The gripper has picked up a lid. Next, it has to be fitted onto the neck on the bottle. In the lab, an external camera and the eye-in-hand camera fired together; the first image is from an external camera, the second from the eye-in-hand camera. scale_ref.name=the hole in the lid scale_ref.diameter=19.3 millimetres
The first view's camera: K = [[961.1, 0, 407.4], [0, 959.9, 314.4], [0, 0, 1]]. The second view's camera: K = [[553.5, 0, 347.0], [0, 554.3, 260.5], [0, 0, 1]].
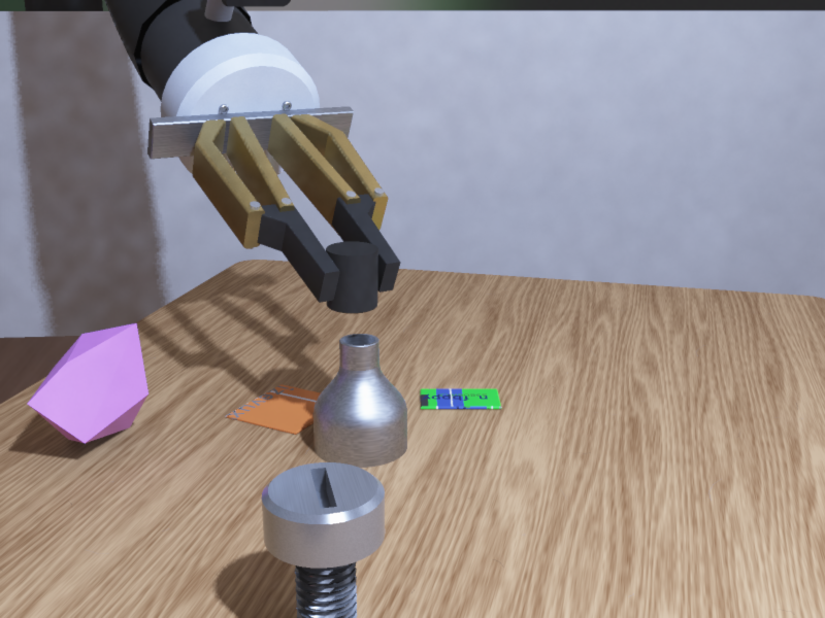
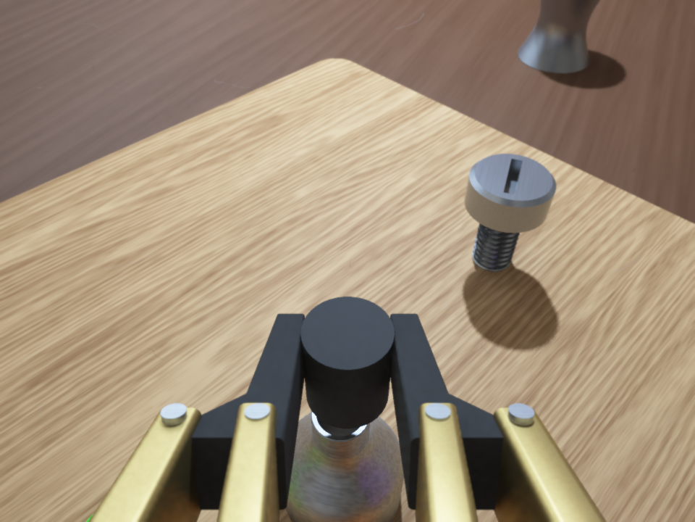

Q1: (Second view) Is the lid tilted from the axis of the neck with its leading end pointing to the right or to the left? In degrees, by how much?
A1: 0.1° left
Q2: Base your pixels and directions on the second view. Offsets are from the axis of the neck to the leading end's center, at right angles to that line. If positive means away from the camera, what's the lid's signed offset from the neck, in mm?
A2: -2 mm
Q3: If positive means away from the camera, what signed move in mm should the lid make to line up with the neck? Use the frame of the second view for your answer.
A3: +2 mm
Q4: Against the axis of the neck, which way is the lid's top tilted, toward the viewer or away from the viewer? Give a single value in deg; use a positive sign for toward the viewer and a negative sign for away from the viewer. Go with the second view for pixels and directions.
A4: -2.5
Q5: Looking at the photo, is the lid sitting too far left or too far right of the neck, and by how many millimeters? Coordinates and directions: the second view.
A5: Too far right, 2 mm
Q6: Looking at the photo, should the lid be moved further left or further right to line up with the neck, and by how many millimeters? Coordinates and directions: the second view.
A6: Further left, 2 mm
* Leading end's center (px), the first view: (352, 305)
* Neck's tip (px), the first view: (359, 339)
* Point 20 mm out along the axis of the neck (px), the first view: (358, 296)
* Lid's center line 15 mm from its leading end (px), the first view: (352, 272)
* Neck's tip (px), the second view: (340, 413)
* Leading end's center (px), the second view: (347, 391)
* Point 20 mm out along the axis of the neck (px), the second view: (339, 376)
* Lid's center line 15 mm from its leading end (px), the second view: (347, 358)
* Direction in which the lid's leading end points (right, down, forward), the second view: [0.00, 0.73, 0.69]
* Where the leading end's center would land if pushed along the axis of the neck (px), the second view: (347, 420)
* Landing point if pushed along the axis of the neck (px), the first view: (352, 338)
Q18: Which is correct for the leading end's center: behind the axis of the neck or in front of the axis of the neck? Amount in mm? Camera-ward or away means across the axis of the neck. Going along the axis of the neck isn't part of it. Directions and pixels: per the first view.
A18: 1 mm behind
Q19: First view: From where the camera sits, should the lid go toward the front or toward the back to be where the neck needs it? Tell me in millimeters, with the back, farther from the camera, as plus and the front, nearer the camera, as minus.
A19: -1 mm
